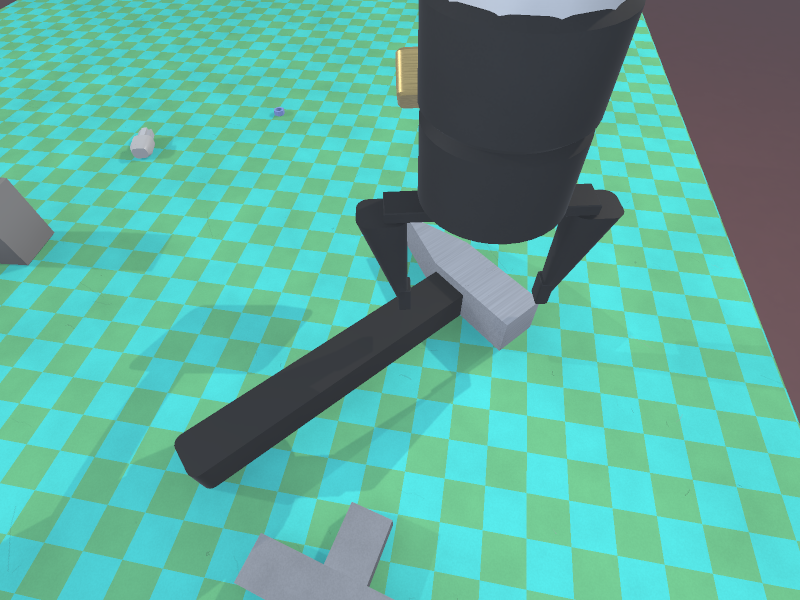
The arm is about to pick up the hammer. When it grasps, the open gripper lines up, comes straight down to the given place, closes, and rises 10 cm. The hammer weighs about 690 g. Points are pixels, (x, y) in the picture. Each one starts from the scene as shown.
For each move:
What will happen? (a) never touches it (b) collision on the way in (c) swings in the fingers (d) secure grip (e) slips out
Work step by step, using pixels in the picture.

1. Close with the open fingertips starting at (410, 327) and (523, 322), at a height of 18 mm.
Way in: a finger hits the hammer at (527, 305).
Answer: b

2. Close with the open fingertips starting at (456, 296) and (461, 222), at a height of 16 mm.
Way in: a finger hits the hammer at (465, 285).
Answer: b
